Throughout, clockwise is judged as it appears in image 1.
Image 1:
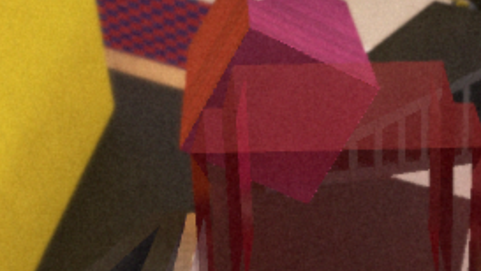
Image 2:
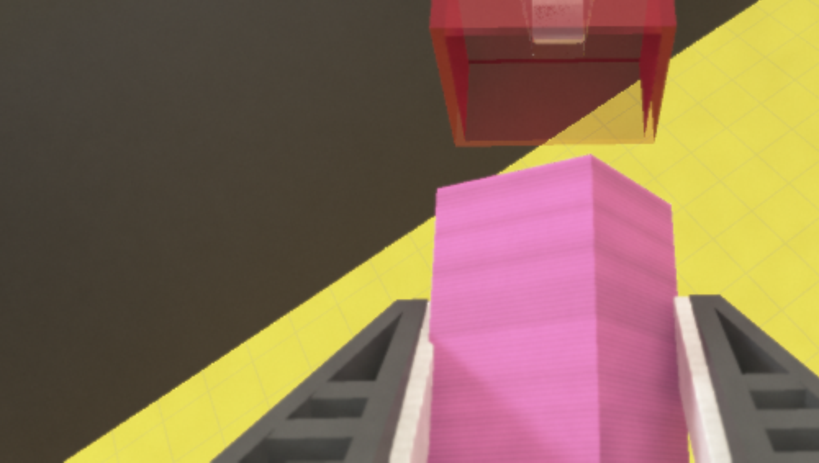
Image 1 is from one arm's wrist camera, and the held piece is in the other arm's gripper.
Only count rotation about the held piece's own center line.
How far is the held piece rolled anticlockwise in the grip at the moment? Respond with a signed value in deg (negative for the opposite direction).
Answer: -31.0

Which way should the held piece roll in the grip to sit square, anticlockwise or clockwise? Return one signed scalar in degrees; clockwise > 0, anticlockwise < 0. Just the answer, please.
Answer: -31.0
